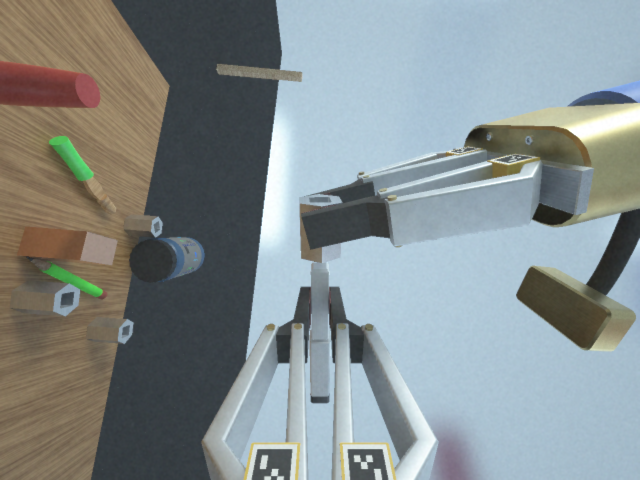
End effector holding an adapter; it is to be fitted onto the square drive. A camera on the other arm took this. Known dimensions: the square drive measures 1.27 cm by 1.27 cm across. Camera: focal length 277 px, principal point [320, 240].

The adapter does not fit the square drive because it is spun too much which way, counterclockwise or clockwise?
counterclockwise

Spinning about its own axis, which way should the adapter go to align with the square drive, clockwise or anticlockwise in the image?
It should go clockwise.

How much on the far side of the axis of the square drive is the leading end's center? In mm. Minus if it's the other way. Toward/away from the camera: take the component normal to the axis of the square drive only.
-4.4

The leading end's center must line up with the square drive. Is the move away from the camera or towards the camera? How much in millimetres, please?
away, 4.4 mm
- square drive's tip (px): [320, 265]
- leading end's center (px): [319, 253]
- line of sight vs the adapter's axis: 64°
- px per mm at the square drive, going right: 1.4

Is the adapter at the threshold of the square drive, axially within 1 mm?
no
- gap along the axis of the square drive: 11.5 mm
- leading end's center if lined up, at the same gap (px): [320, 250]
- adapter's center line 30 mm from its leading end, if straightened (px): [319, 210]
